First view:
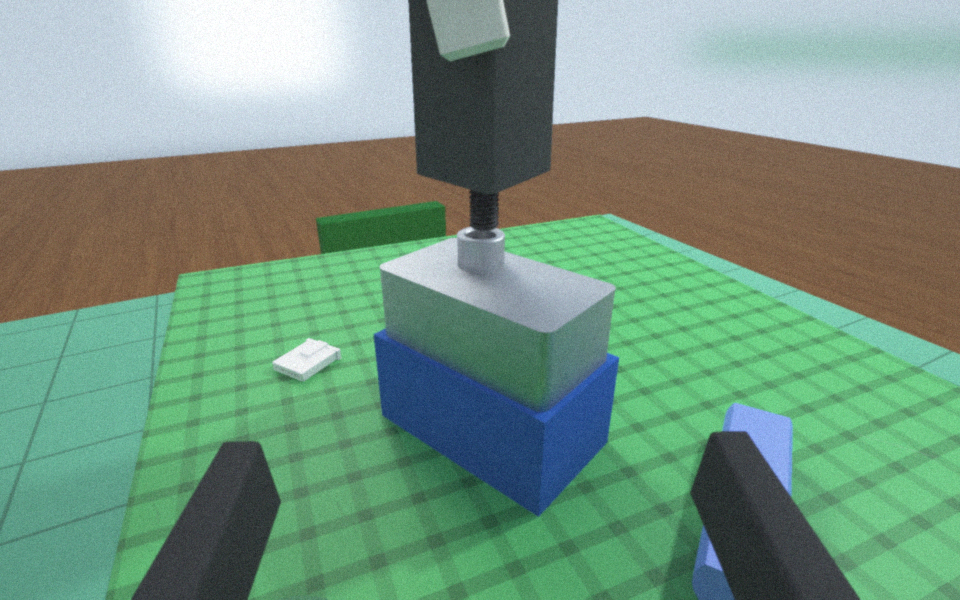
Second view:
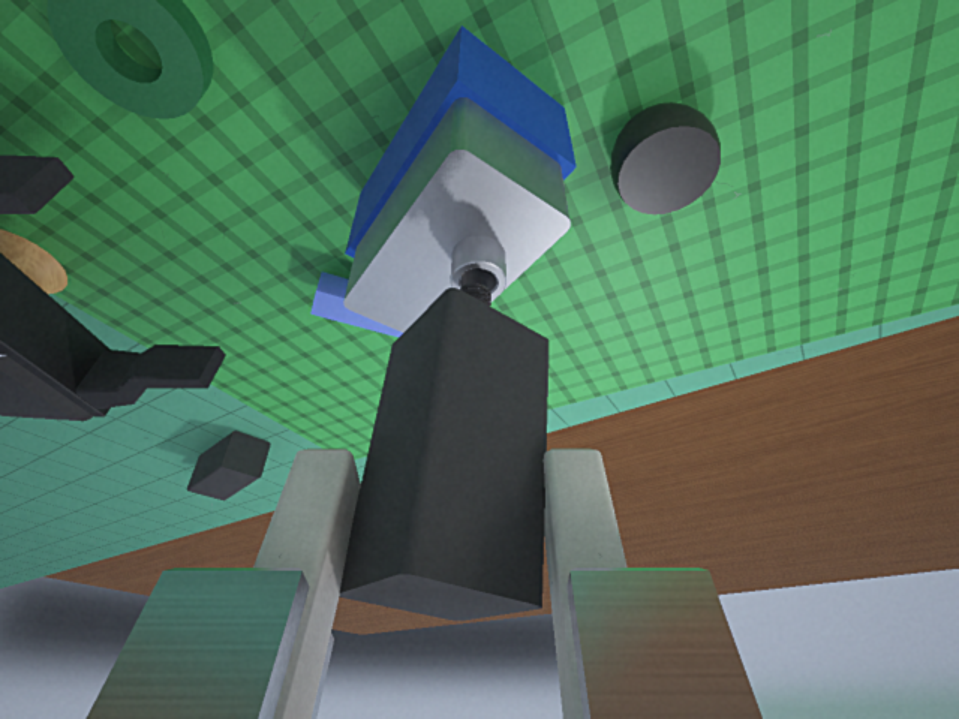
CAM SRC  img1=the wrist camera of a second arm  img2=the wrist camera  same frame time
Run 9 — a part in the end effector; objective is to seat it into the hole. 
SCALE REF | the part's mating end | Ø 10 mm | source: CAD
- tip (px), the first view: [484, 225]
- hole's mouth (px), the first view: [480, 233]
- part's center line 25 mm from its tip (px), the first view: [484, 151]
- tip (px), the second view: [475, 294]
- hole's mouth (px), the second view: [478, 283]
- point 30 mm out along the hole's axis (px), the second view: [477, 366]
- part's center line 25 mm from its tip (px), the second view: [466, 363]
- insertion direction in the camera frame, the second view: [0.00, -0.80, 0.60]
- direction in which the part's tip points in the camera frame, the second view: [0.08, -0.80, 0.60]
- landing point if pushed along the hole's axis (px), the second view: [475, 286]
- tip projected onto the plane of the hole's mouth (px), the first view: [484, 234]

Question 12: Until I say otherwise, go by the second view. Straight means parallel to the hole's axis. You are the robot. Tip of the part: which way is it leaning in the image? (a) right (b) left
a

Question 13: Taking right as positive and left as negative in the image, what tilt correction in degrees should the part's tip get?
-5°

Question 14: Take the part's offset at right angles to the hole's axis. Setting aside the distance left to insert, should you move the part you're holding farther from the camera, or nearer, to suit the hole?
Nearer
